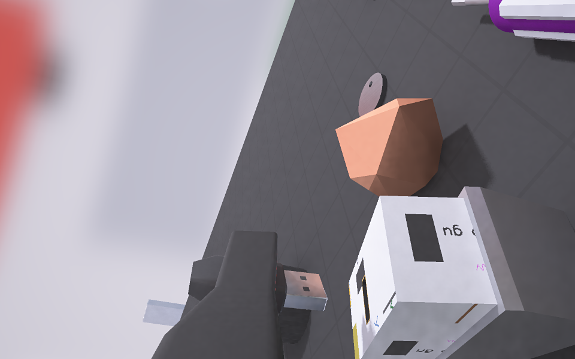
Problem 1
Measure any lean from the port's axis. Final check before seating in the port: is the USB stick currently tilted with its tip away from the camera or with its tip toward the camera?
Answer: It is tilted with its tip 12° away from the camera.
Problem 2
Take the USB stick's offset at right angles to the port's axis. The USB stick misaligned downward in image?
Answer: No
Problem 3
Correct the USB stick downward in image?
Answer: Yes
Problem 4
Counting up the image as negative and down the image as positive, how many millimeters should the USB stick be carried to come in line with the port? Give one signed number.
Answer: +2 mm
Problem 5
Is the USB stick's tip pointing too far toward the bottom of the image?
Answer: Yes
